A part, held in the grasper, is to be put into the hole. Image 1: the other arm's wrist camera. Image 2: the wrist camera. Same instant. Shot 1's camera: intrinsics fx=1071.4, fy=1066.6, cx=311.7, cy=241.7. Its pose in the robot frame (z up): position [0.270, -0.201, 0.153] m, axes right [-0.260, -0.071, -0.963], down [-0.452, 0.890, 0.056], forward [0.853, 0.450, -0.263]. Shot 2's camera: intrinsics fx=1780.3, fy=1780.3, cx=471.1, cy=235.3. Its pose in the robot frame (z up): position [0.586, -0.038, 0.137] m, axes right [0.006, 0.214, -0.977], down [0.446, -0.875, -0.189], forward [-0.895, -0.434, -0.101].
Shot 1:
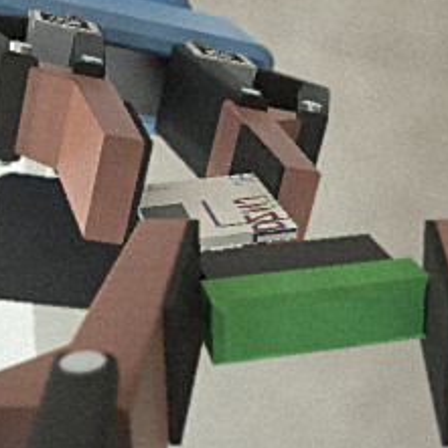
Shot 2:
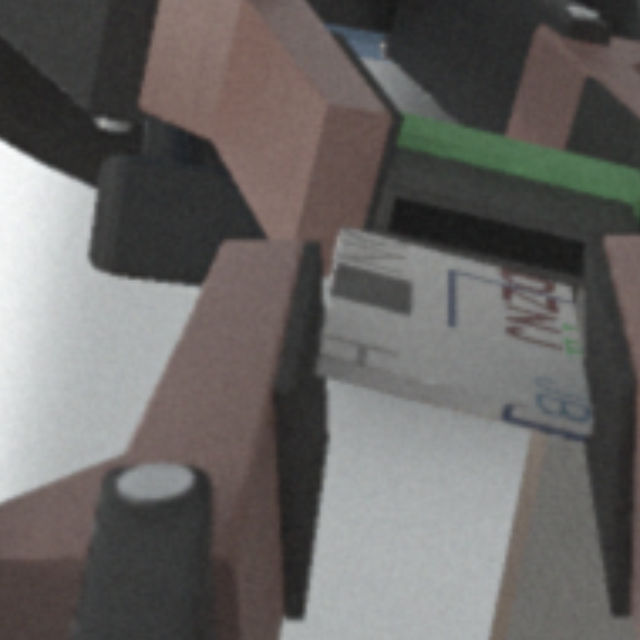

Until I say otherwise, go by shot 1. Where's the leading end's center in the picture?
[228, 241]
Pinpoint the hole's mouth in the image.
[281, 261]
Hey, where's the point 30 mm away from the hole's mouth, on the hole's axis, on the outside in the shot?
[239, 201]
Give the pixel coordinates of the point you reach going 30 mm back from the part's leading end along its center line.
[194, 187]
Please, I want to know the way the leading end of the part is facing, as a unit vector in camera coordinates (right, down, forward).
[0.29, 0.34, -0.89]
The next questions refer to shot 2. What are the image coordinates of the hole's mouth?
[508, 242]
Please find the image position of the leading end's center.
[454, 265]
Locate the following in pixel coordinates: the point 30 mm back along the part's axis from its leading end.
[454, 389]
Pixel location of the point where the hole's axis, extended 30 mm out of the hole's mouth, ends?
[519, 355]
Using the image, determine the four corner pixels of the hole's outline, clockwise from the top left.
[395, 196], [629, 252], [619, 287], [386, 231]
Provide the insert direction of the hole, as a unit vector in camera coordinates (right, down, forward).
[-0.01, -0.34, 0.94]
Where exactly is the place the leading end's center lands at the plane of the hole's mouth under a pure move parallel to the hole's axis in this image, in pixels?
[453, 226]
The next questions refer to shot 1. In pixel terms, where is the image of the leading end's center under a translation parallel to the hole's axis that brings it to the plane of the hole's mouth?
[244, 266]
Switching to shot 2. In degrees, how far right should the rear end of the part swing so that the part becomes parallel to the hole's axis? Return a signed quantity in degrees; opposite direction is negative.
0.1
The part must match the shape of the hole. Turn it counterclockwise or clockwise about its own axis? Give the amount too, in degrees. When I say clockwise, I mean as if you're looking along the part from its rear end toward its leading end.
Counterclockwise, 1.3°
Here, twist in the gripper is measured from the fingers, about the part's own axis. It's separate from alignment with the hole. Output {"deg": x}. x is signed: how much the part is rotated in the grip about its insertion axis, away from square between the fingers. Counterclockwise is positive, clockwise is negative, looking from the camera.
{"deg": -16.4}
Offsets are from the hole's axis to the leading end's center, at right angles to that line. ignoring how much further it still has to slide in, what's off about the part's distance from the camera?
it's too close
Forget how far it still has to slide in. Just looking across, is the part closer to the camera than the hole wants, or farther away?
closer
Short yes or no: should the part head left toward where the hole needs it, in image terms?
No
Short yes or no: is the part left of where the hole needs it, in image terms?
Yes
